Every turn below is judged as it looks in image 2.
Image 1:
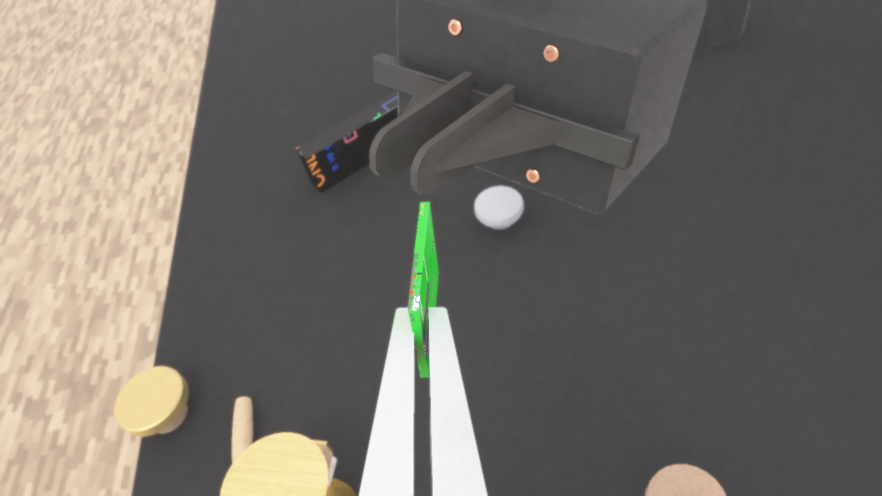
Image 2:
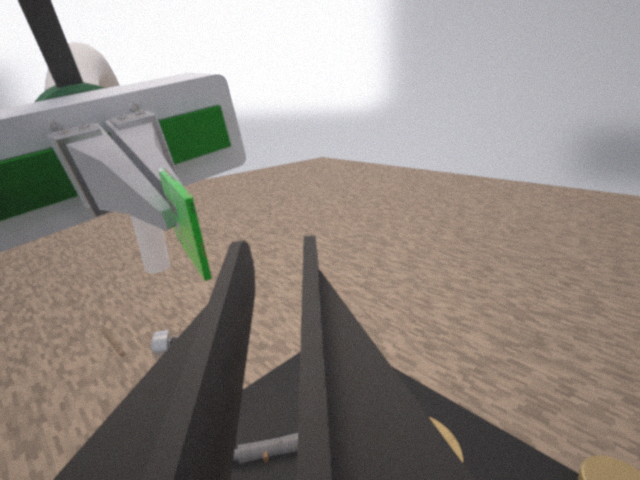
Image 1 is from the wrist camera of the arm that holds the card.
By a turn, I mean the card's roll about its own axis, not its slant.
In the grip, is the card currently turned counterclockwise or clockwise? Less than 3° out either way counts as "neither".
Clockwise
